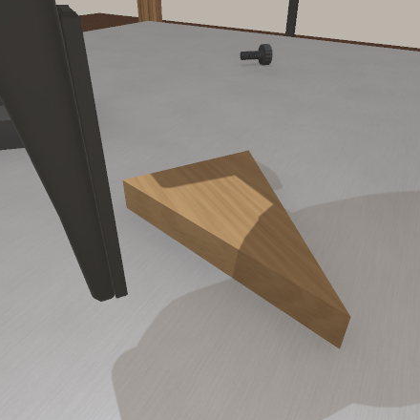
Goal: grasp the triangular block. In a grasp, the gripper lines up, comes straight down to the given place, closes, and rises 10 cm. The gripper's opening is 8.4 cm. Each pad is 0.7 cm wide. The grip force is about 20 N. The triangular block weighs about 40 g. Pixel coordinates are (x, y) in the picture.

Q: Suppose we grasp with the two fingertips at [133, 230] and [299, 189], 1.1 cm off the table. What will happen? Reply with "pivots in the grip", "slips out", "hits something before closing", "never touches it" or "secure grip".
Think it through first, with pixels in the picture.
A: Way in: clear.
The fingers overlap it by 0.6 cm from their tips.
Width at the pads: 5.0 cm
Once gripped, the pads press on it about 20° from head-on.
Weight: about 40 g
Center of mass: [226, 212], 0.1 cm horizontally from the middle of where it's gripped
The pads can hold that.
Answer: secure grip
